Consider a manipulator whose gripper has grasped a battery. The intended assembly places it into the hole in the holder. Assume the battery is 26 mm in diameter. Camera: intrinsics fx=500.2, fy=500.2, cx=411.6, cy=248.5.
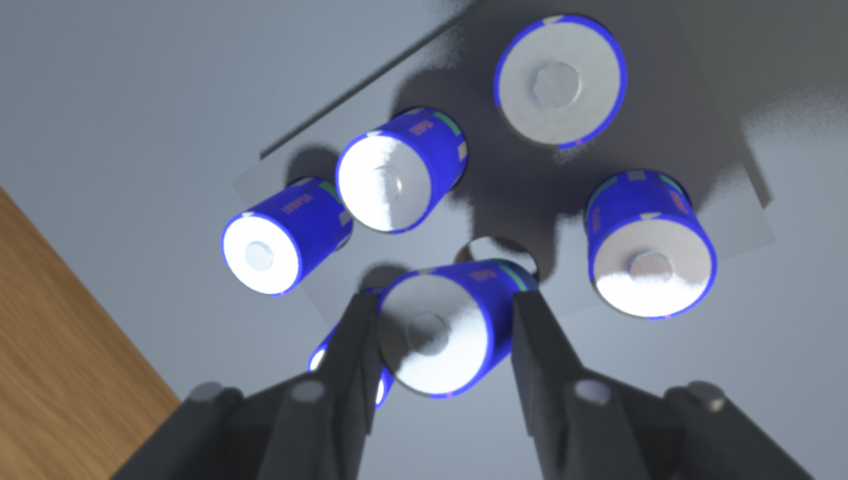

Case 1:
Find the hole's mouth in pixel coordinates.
(494, 276)

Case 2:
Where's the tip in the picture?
(497, 302)

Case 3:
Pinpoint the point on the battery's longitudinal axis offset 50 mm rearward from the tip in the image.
(429, 333)

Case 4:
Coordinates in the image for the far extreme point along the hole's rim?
(483, 310)

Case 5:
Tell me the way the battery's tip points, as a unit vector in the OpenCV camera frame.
[0.42, -0.03, 0.91]

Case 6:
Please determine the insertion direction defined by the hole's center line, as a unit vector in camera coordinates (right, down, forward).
[0.30, -0.39, 0.87]

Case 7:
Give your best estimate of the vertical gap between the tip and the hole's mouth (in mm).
17 mm

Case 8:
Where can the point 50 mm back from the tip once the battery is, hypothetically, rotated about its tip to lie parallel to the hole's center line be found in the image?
(460, 423)

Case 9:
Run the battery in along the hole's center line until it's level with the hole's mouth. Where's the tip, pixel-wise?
(504, 277)

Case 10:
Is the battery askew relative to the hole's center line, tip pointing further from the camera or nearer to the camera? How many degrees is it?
further, 18 deg

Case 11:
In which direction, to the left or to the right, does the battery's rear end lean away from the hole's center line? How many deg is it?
left, 13 deg

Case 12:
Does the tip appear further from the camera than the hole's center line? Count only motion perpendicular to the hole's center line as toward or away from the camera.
no

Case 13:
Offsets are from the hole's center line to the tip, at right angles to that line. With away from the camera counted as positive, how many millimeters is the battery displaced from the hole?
-1 mm

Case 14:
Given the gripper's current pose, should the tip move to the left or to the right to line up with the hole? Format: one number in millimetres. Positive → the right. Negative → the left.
-3

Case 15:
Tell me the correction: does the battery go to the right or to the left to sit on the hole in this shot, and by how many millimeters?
To the left, 3 millimeters
